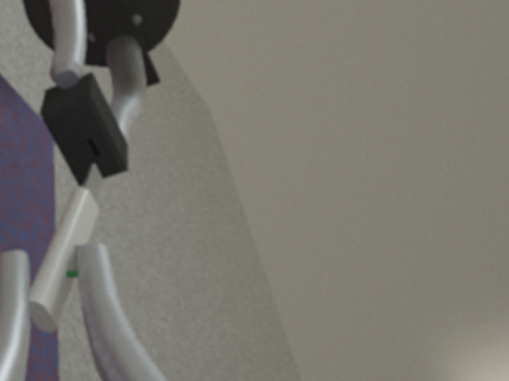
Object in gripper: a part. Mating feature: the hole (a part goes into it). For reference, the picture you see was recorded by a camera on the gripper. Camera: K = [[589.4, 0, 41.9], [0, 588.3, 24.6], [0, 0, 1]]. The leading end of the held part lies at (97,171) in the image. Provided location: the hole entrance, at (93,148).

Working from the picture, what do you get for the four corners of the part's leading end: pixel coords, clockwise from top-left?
(91,163), (94,163), (103,180), (99,180)
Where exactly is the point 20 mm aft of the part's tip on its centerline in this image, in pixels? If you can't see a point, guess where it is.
(75,226)
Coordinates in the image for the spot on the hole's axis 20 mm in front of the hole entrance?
(90,192)
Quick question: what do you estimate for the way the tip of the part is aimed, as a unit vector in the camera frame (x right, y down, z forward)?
[0.34, -0.47, 0.81]
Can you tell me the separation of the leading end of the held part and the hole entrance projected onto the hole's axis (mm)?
7.9
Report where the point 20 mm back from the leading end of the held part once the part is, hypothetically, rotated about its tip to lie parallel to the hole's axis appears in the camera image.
(94,221)
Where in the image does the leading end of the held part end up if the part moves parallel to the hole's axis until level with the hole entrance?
(98,155)
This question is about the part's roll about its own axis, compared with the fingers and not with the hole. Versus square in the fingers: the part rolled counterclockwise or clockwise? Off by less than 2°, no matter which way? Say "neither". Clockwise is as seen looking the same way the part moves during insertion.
counterclockwise
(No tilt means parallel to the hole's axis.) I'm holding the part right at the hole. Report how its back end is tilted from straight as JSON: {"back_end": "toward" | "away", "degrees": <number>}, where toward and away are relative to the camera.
{"back_end": "away", "degrees": 8.3}
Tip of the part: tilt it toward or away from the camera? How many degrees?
Away, 8.3°
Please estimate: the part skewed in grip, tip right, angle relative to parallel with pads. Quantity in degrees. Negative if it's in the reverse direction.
+22.8
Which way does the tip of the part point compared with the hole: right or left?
Right
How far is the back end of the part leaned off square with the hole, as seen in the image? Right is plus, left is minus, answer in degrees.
-12.9°
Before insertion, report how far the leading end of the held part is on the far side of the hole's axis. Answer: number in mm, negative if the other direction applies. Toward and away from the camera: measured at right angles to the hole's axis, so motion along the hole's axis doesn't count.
+2.3
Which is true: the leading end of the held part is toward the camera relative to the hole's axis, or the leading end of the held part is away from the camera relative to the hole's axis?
away
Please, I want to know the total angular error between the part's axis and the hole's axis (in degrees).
15.4
